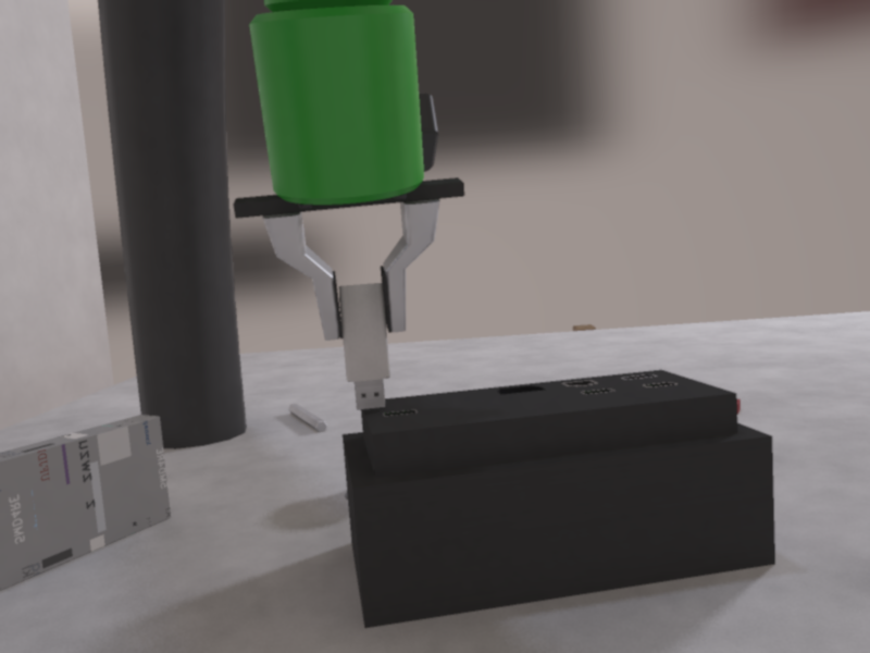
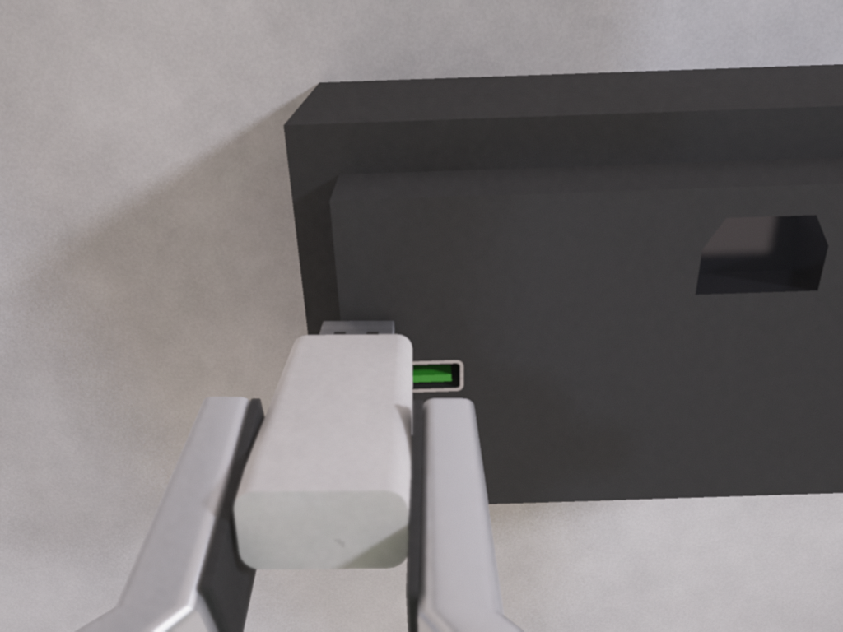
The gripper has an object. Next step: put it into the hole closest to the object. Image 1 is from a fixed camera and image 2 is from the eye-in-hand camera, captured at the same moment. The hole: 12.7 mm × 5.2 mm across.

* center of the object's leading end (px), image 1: (371, 408)
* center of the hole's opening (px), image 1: (400, 413)
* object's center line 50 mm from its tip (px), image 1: (360, 287)
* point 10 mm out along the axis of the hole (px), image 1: (398, 388)
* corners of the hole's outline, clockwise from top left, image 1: (383, 413), (414, 410), (416, 412), (385, 416)
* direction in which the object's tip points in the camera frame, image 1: [0.08, 1.00, 0.03]
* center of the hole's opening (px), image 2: (424, 376)
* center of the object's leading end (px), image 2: (359, 332)
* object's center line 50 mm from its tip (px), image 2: (323, 522)
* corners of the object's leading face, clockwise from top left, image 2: (323, 320), (394, 320), (394, 344), (324, 345)
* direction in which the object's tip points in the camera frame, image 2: [-0.01, -0.38, 0.93]
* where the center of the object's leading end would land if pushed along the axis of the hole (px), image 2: (359, 329)
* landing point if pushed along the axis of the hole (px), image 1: (371, 410)
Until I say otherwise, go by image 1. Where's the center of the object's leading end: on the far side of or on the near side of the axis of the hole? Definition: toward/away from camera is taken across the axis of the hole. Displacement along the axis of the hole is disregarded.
far side
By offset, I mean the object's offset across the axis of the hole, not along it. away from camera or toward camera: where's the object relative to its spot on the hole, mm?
away from camera, 8.9 mm
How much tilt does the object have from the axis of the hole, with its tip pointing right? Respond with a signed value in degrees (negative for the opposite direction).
0
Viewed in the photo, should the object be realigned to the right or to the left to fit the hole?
Right
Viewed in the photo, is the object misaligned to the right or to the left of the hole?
Left
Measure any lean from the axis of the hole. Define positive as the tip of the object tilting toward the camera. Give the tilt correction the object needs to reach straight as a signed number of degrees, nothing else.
-4
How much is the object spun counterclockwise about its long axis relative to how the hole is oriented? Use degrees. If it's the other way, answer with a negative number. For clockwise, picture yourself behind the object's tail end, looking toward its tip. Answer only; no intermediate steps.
-2
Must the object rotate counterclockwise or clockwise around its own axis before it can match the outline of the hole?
counterclockwise
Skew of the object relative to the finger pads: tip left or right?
left
